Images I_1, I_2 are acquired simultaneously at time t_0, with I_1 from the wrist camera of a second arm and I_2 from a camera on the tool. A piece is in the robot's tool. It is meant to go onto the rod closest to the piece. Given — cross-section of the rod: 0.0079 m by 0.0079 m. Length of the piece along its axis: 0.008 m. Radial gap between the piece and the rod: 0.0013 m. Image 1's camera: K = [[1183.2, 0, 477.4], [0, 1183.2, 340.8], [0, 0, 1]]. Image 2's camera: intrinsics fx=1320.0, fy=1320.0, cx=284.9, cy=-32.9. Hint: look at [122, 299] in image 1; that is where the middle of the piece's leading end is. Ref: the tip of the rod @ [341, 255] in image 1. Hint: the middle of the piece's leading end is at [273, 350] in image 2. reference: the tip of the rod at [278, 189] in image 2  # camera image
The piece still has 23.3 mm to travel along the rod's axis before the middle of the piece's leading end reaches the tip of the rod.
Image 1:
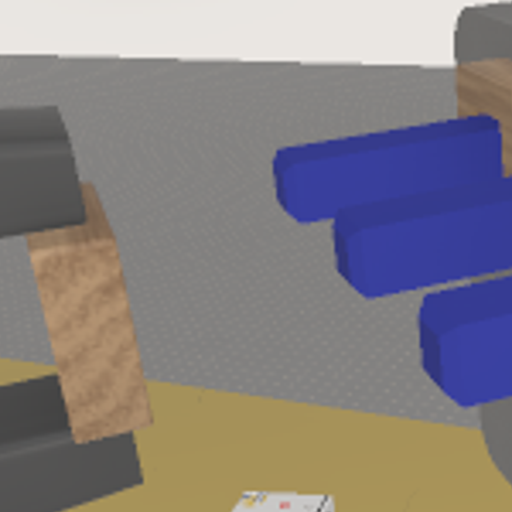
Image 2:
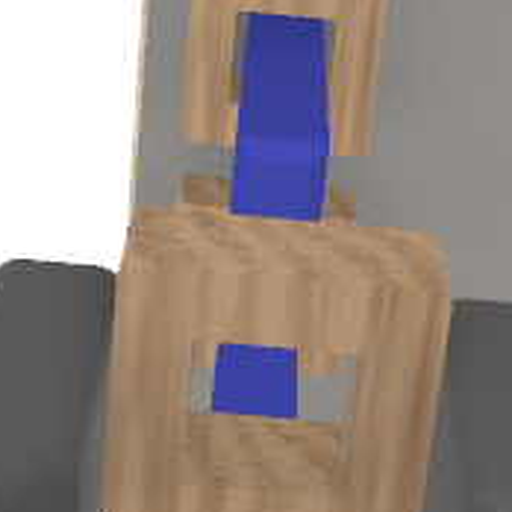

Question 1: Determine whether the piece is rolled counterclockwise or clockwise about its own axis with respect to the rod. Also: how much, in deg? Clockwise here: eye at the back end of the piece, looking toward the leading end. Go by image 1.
0.0°
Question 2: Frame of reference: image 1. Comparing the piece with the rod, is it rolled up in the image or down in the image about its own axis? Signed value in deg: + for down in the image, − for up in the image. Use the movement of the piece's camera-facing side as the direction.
0.0
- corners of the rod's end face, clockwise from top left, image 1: [331, 225], [345, 240], [351, 286], [337, 270]
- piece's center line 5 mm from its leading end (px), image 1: [71, 309]
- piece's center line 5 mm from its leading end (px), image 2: [271, 395]
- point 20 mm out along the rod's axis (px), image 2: [273, 323]
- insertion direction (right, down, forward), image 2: [0.01, -0.30, 0.95]
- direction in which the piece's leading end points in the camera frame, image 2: [0.01, -0.30, 0.95]
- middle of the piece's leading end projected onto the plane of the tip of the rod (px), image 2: [278, 189]
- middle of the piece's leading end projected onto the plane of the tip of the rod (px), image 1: [341, 255]
